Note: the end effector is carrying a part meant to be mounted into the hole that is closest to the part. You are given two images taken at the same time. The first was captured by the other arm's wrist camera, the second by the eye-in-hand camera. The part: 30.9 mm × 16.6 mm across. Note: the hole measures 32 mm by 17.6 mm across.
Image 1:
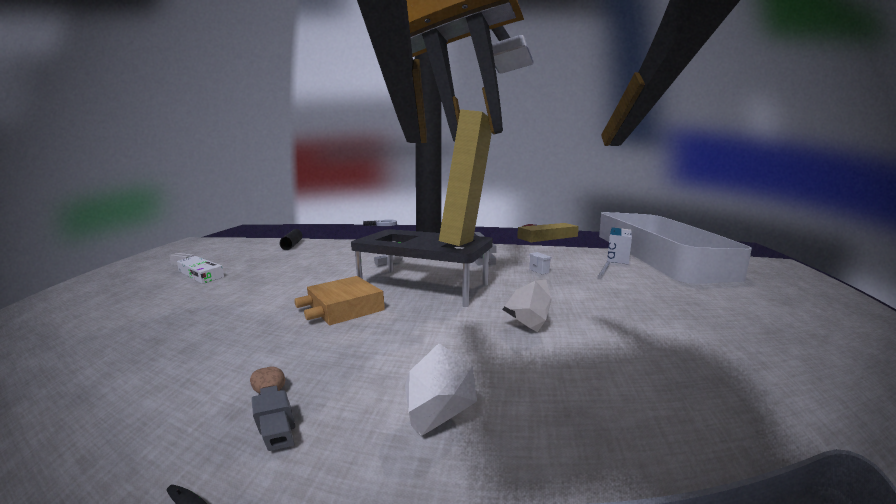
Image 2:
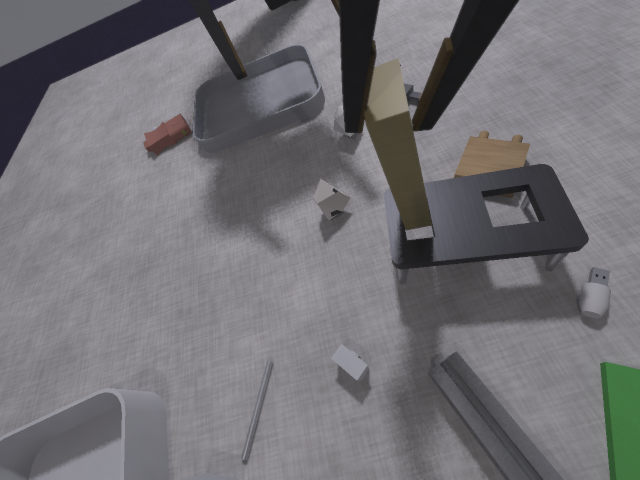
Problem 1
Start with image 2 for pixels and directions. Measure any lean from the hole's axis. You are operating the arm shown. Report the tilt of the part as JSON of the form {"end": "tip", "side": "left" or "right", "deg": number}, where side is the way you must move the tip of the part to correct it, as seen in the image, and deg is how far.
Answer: {"end": "tip", "side": "left", "deg": 7}
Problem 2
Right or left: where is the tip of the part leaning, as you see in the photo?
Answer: right
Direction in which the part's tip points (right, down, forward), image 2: [0.40, 0.40, 0.83]
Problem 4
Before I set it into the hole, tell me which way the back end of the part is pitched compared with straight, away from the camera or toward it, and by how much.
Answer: Toward the camera by 6°
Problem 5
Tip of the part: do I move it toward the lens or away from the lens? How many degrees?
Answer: Toward the lens, 6°
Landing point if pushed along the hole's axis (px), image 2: (415, 210)
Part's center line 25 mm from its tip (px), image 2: (409, 187)
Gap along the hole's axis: 3.3 mm
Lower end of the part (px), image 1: (456, 240)
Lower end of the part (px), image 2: (415, 207)
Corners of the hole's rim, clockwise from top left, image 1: (440, 246), (455, 238), (475, 240), (462, 248)
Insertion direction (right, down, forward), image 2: [0.26, 0.49, 0.83]
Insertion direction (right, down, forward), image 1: [0.00, 0.96, 0.27]
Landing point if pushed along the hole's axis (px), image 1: (456, 245)
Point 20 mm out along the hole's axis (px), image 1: (459, 218)
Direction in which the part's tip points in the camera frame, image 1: [-0.16, 0.96, 0.25]
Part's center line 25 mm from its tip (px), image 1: (461, 209)
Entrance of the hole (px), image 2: (417, 218)
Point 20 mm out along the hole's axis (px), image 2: (417, 200)
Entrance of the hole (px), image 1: (459, 243)
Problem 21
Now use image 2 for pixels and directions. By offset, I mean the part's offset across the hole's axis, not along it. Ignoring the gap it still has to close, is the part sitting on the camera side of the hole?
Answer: No
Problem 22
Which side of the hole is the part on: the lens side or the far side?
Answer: the far side
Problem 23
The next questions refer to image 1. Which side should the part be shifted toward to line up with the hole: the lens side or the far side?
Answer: the far side
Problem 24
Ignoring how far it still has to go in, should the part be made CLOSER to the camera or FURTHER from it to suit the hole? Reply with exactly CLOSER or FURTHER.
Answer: FURTHER
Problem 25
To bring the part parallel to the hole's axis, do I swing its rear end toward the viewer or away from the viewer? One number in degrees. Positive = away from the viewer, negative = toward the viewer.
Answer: -1
